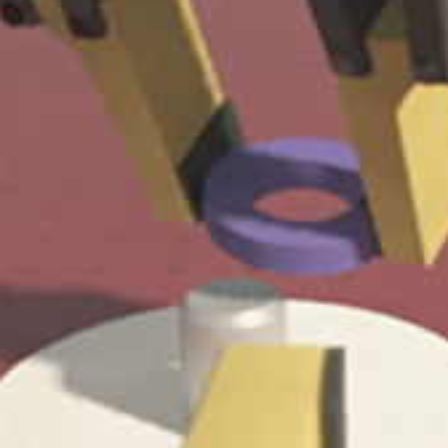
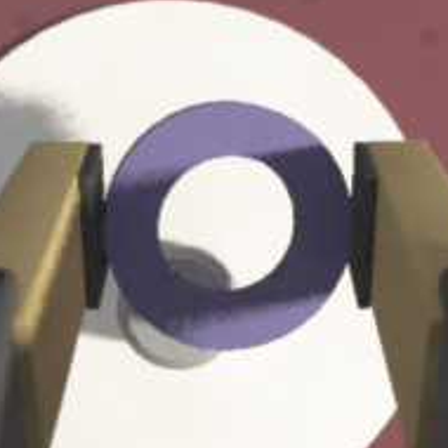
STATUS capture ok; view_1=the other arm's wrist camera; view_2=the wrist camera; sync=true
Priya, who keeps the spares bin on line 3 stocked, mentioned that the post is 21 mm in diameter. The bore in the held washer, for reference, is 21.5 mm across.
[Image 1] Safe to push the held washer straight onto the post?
No. Tilt the held washer's back end 12 deg away from the camera, pivoting on its leading end. Move the held washer 14.2 mm left and 8.4 mm toward the camera. Then push it straight on.
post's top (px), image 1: (231, 295)
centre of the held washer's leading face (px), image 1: (302, 219)
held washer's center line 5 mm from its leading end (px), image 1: (302, 197)
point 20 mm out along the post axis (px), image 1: (226, 197)
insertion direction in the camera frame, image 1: [0.01, 0.88, 0.48]
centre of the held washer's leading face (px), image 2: (224, 221)
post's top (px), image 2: (178, 309)
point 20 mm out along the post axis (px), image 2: (171, 320)
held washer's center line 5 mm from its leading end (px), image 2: (229, 227)
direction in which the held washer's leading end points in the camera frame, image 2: [-0.12, -0.12, 0.98]
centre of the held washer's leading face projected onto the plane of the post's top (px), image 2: (225, 222)
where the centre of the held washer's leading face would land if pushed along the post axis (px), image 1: (304, 274)
